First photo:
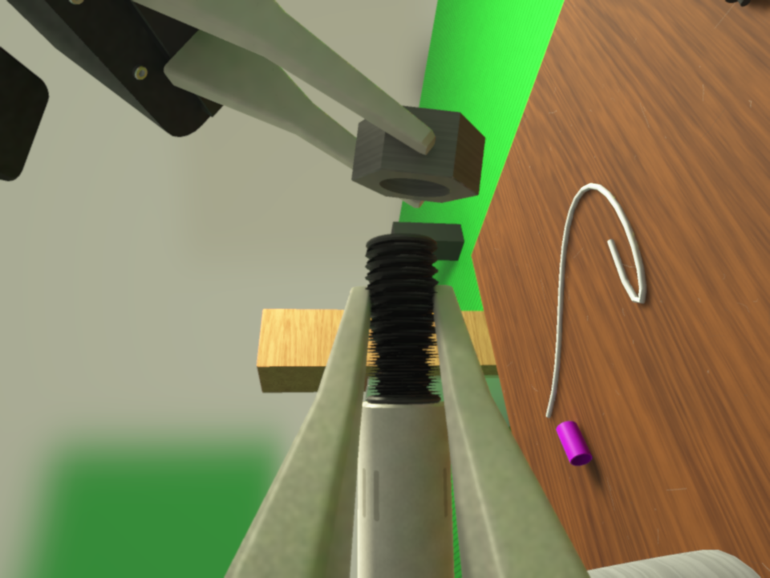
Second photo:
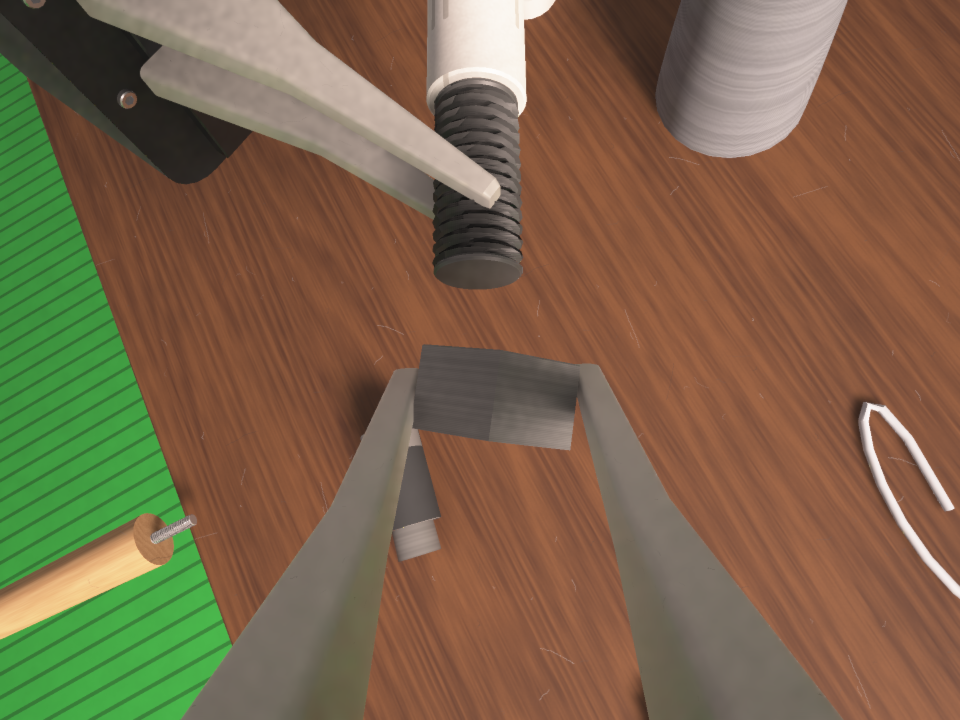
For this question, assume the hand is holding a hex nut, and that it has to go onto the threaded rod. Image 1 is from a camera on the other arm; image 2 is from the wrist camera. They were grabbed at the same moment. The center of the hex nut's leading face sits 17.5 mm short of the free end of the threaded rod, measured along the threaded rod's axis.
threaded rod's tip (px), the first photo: (401, 242)
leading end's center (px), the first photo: (414, 188)
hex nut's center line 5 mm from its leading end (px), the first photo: (416, 171)
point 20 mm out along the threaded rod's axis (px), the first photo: (400, 173)
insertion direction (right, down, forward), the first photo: [0.01, 0.98, -0.18]
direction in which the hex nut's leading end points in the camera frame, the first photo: [-0.12, 0.99, -0.03]
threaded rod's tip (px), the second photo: (478, 275)
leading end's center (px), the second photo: (501, 358)
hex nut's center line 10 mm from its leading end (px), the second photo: (495, 404)
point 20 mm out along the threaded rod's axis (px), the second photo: (478, 366)
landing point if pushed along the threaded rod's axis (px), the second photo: (500, 281)
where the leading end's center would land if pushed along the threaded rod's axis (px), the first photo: (415, 247)
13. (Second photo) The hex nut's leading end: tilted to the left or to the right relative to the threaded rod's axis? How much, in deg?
right, 9 deg
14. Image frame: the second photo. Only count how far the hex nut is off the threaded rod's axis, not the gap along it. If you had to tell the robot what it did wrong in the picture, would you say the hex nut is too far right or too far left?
I'd say it's too far right.
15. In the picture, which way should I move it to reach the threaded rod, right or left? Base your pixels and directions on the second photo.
left
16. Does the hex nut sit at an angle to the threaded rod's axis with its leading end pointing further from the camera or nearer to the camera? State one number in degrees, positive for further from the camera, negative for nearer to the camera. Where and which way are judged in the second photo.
-8
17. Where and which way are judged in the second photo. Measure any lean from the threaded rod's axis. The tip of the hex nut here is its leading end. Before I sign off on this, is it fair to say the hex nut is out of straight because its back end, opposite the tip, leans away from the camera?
Yes
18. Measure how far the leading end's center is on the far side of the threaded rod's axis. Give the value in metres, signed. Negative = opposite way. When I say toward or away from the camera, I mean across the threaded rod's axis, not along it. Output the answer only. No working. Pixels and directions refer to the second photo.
0.0041
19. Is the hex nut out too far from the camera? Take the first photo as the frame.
Yes
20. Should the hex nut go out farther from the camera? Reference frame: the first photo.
No
